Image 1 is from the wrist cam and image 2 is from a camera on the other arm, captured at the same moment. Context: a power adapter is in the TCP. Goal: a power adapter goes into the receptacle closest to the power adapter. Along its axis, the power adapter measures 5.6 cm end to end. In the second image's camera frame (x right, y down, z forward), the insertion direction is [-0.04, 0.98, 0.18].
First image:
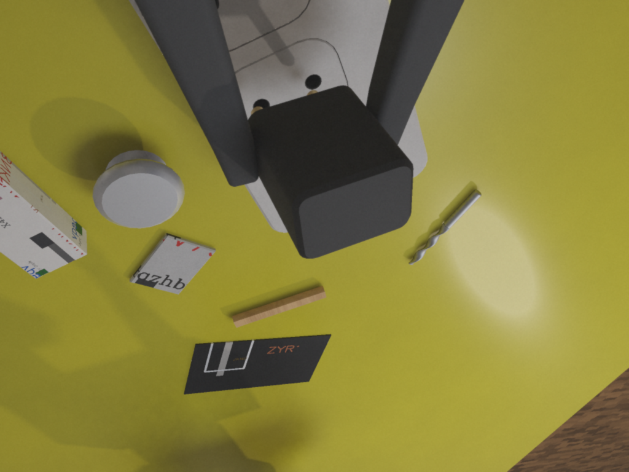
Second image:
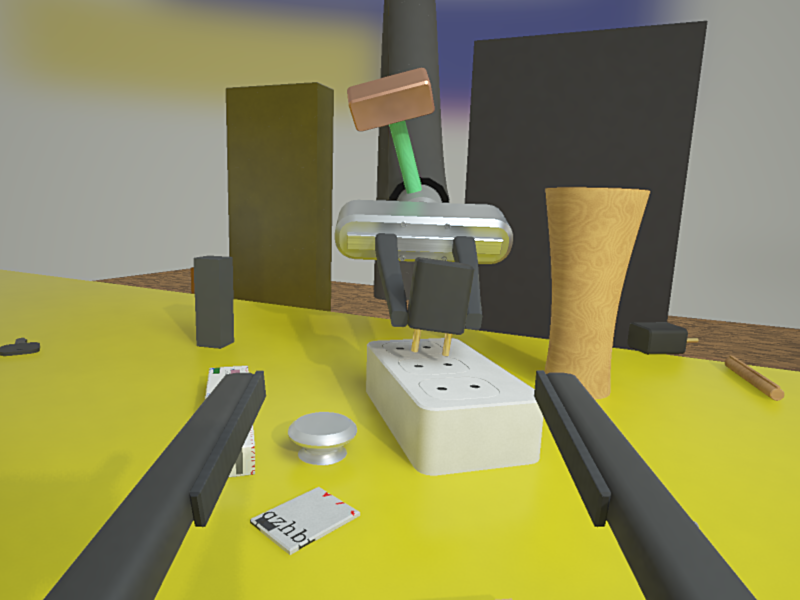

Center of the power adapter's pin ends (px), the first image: (284, 103)
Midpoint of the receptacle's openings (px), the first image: (287, 94)
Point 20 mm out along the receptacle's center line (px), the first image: (302, 130)
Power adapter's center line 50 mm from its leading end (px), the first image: (347, 198)
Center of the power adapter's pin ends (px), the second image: (429, 353)
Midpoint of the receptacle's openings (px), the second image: (433, 365)
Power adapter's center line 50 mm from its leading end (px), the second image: (442, 272)
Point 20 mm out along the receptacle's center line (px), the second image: (435, 333)
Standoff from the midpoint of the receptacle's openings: 6.8 mm
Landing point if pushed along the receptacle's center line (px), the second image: (429, 364)
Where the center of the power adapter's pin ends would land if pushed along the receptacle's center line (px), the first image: (279, 91)

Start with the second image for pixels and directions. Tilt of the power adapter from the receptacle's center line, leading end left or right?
Left

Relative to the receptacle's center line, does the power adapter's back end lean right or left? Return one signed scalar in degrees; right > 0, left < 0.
6.0

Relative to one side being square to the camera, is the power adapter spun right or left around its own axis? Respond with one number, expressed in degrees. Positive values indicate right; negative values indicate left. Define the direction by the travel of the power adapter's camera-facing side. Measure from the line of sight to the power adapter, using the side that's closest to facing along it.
7.6

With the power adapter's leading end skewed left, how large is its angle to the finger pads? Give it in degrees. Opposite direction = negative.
6.2

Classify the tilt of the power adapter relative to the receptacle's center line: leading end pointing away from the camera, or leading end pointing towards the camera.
Towards

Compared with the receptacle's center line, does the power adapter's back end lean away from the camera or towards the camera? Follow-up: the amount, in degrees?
Away, 2.5°

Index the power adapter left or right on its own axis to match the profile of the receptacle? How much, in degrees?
Right, 14.6°

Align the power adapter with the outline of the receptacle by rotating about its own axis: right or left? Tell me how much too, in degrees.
Right, 14.6°

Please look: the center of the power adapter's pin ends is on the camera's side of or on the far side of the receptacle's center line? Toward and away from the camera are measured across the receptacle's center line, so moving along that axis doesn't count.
Far side

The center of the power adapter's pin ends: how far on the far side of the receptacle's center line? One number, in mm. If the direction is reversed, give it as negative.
1.3
